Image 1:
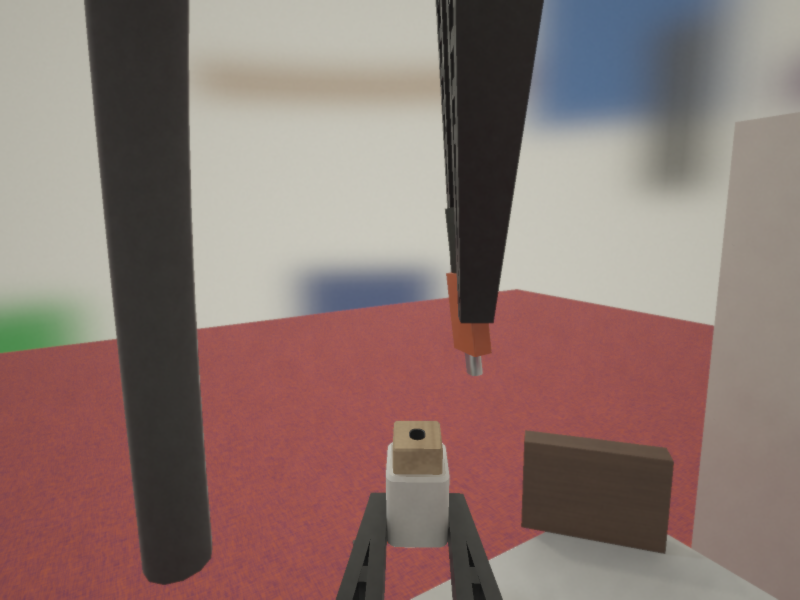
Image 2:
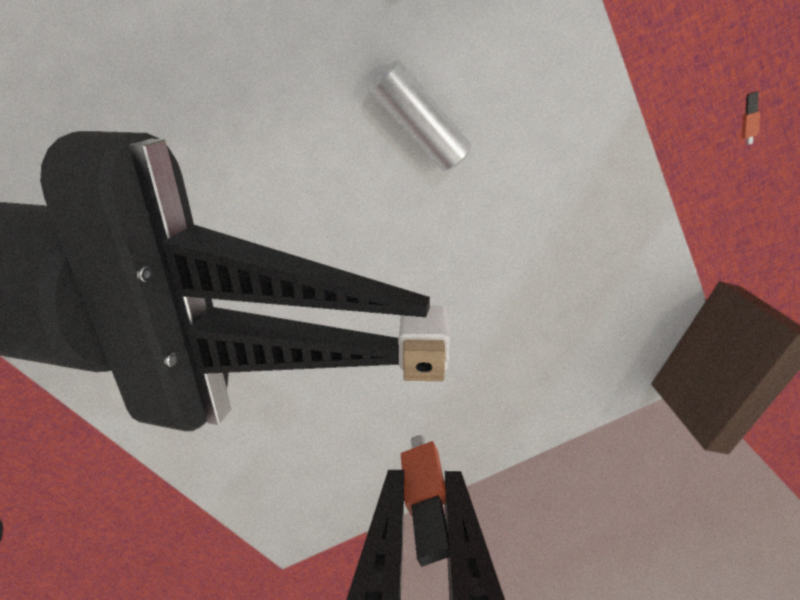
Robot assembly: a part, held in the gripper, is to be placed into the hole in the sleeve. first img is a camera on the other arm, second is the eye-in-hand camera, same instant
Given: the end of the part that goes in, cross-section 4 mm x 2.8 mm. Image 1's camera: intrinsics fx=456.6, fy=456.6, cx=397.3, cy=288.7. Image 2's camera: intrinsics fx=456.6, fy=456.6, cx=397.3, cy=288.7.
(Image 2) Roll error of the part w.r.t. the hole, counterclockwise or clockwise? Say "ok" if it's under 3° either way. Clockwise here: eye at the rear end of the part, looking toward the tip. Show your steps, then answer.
Across its tip, its midline runs from (410, 442) to (424, 436)
Matched to the hole, that would run from (410, 439) to (424, 439)
So it's rolled about 22° counterclockwise
Answer: Counterclockwise

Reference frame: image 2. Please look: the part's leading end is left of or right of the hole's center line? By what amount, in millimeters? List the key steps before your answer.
Tip at (417, 439), hole at (424, 367)
Gap along the axis ≈ 15.5 mm
Pushed straight in, it lands at (417, 399)
Its miss has a component of 6.4 px left
Scale that way ≈ 3.45 px/mm
Offset = 6.4 / 3.45 = 1.9 mm
Answer: Left, 1.9 mm

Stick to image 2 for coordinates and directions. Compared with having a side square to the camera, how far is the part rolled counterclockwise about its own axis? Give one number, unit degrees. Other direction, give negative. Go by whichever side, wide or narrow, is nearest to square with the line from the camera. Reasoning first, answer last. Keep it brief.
Across its tip, its midline runs from (410, 442) to (424, 436)
Square to the camera, that would run from (410, 440) to (424, 438)
So it's rolled about 16° counterclockwise
Answer: 16

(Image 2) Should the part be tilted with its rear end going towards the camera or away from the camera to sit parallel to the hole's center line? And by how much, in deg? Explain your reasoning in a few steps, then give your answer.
If it were straight, the part would be seen about 46° from end-on
It's seen about 40° from end-on
Its rear end leans 46 - 40 = 6° towards the camera, so its tip points away from the camera
Answer: Away, 6°

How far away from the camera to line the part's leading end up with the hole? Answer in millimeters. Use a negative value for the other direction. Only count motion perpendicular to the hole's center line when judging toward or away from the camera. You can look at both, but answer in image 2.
-12.0

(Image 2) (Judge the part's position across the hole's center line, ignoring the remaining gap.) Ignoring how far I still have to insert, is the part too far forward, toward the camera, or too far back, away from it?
It's too far back.

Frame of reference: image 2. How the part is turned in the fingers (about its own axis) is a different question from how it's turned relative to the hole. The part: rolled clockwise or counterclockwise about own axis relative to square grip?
Counterclockwise
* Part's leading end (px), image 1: (474, 373)
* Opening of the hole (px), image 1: (417, 434)
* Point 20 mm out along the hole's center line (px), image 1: (417, 350)
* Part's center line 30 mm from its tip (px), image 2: (431, 537)
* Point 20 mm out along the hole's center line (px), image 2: (424, 418)
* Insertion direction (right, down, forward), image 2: [0.04, -0.47, 0.88]
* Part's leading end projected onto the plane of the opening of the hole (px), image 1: (472, 438)
